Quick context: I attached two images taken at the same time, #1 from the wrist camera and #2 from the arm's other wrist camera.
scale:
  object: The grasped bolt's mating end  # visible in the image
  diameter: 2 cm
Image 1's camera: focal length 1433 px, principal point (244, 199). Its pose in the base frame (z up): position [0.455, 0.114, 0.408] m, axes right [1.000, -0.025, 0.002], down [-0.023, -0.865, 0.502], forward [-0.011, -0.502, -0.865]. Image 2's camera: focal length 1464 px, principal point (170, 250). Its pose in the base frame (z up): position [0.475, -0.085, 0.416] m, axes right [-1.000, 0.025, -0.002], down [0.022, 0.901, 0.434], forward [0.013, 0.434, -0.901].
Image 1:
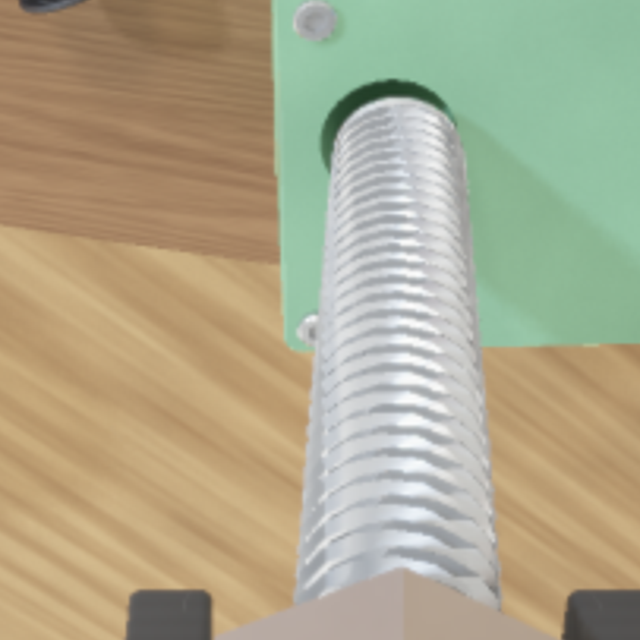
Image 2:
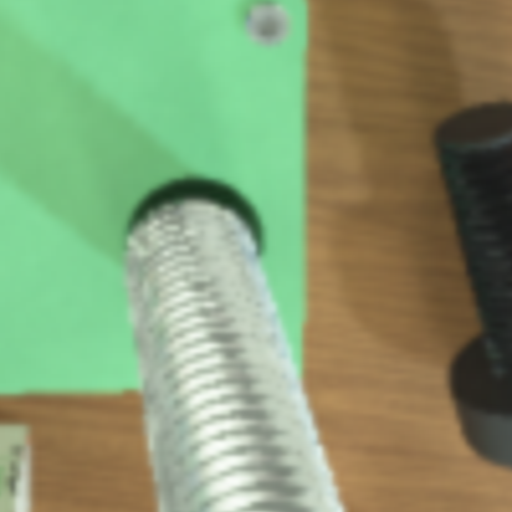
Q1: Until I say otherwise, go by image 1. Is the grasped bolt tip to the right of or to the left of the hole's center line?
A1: Right

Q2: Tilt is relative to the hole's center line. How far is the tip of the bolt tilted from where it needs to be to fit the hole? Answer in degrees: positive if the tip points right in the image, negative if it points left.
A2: +5°

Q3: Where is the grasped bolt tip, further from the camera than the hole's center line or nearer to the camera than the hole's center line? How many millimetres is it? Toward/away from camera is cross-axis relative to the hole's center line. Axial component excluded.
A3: 0.3 mm nearer

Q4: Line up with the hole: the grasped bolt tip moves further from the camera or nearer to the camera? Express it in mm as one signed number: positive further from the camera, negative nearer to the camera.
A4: 0.3

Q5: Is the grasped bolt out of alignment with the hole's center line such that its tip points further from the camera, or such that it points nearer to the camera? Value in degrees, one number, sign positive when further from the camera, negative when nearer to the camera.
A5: 2
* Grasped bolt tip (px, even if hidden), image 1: (398, 153)
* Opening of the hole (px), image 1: (389, 141)
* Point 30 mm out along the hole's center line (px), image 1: (408, 245)
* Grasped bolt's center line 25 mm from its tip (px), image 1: (398, 239)
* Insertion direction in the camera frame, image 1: [0.00, -0.50, 0.86]
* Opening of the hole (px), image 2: (194, 240)
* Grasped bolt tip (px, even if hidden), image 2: (188, 257)
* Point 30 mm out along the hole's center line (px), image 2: (197, 336)
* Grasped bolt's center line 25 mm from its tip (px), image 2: (208, 340)
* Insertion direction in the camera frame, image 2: [0.00, -0.43, 0.90]
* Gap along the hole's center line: 4.8 mm
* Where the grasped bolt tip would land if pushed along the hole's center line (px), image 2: (188, 244)
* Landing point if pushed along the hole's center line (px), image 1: (395, 138)
